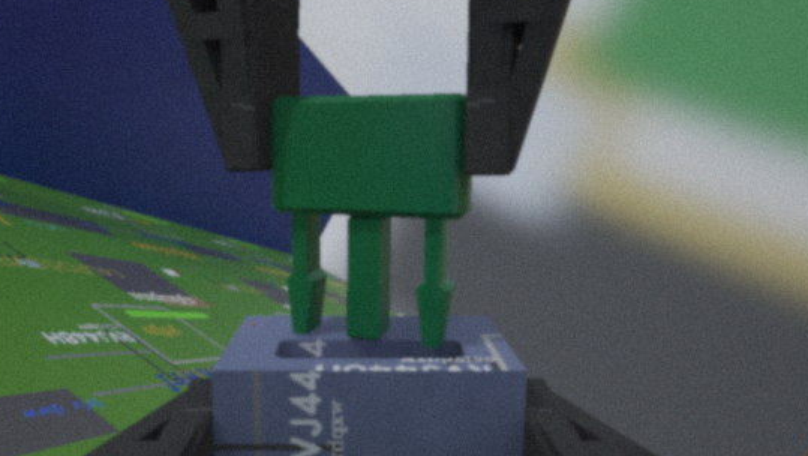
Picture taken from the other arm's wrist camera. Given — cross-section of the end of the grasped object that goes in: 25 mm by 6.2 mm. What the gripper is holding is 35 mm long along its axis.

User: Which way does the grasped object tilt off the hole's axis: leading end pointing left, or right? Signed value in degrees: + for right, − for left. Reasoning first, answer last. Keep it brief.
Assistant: Leading end at (368, 334)
30 mm back along its center line: (370, 133)
If it were straight, that would be at (369, 133)
The difference has a component of 1.8 px right
At about 6.92 px/mm, that's 1.8 / 6.92 = 0.3 mm
Its tail end leans asin(0.3 / 30) = 1° that way, so its leading end points left
Answer: -1

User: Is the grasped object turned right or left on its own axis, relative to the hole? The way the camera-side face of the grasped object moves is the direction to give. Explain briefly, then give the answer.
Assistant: Across its leading end, its midline runs from (299, 327) to (442, 342)
Matched to the hole, that would run from (294, 333) to (443, 335)
So it's rolled about 18° left
Answer: left

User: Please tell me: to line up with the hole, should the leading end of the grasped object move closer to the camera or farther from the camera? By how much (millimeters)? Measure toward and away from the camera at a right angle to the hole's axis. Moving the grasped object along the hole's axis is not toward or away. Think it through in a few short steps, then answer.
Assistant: Leading end at (368, 334), hole at (369, 348)
Gap along the axis ≈ 0.2 mm
Pushed straight in, it lands at (368, 336)
Its miss has a component of 12.4 px farther from the camera
Scale that way ≈ 2.31 px/mm
Offset = 12.4 / 2.31 = 5.4 mm
Answer: closer, 5.4 mm

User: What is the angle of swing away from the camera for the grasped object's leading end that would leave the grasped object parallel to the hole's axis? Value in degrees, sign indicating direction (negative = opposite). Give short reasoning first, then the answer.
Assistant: If it were straight, the grasped object would be seen about 71° from end-on
It's seen about 73° from end-on
Its tail end leans 73 - 71 = 2° farther from the camera, so its leading end points closer to the camera
Answer: 2

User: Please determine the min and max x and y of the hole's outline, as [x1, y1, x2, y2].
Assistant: [272, 339, 467, 358]

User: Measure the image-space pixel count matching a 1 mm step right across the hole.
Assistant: 7.0

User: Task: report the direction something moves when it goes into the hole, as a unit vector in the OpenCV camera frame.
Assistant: [0.00, 0.99, 0.15]

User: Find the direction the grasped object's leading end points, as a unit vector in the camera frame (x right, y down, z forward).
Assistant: [-0.01, 0.99, 0.12]
